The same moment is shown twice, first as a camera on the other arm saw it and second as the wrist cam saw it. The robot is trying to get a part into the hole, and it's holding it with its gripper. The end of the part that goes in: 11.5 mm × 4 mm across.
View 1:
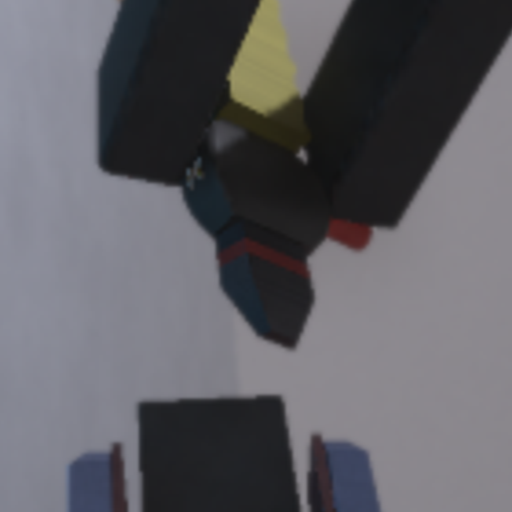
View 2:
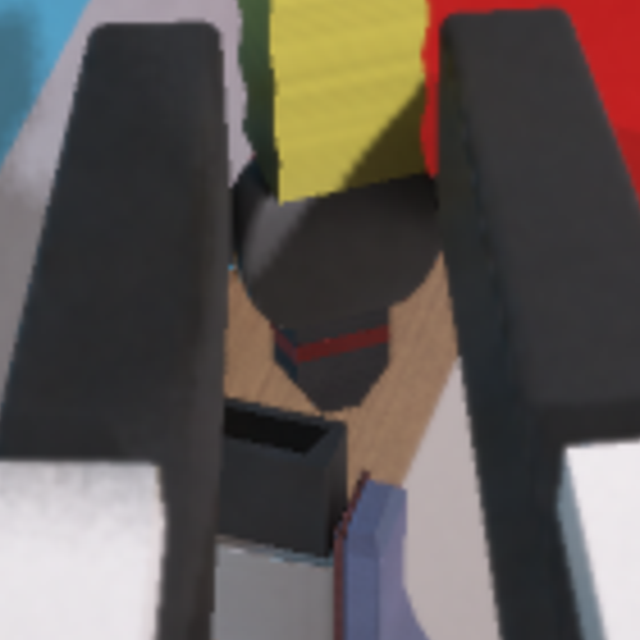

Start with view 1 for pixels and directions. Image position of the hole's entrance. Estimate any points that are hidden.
(210, 419)
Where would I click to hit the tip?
(280, 340)
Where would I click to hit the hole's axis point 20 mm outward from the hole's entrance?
(195, 270)
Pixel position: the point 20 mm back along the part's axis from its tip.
(257, 205)
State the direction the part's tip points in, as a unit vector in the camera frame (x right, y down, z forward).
[0.01, 0.58, -0.82]
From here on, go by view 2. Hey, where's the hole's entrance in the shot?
(268, 430)
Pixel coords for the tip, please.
(339, 405)
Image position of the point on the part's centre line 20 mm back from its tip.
(335, 246)
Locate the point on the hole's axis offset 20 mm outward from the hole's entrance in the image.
(260, 283)
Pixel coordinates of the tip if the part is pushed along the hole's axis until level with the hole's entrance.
(339, 460)
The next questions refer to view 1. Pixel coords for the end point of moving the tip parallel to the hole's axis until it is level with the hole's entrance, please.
(291, 404)
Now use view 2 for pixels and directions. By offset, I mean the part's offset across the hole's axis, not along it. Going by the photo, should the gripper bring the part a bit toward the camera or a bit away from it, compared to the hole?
A bit away from the camera, 5 mm.
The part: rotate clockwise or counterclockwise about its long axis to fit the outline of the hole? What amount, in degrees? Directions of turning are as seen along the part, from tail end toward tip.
35° clockwise
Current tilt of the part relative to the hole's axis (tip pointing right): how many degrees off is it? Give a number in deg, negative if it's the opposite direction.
0
